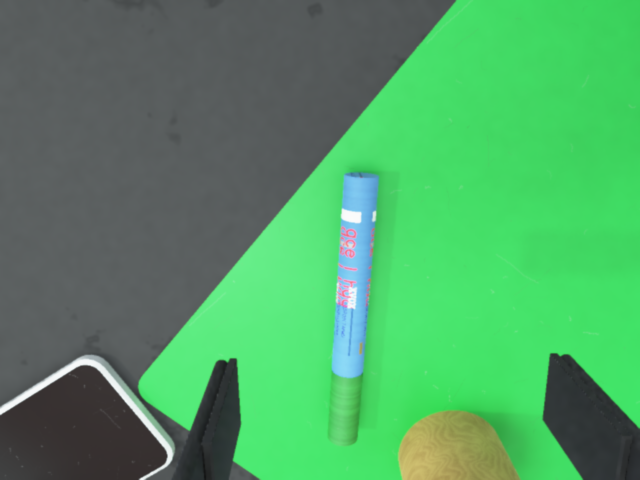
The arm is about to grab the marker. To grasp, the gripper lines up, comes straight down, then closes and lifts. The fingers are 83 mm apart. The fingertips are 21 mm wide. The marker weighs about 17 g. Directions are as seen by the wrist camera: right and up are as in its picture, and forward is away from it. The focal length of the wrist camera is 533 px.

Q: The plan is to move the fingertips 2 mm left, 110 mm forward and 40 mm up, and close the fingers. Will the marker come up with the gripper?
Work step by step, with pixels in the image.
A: Open fingertips: (269, 241) and (443, 238)
Their height above the table: 8 mm
Way in: clear.
The fingers overlap it by 8 mm from their tips.
Width at the pads: 16 mm
Once gripped, the pads press on it about 5° from head-on.
Weight: about 17 g
Center of mass: (351, 315), 39 mm horizontally from the middle of where it's gripped
The pads can hold that.
Answer: Yes.

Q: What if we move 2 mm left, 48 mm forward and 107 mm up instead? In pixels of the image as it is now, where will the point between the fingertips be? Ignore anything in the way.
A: (368, 55)

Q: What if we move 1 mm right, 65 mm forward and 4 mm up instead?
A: (372, 332)

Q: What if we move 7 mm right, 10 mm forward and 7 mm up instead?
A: (412, 353)

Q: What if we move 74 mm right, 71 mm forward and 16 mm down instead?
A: (550, 379)

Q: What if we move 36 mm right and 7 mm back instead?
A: (533, 396)

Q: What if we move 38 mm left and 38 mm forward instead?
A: (265, 358)

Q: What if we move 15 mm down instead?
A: (392, 444)
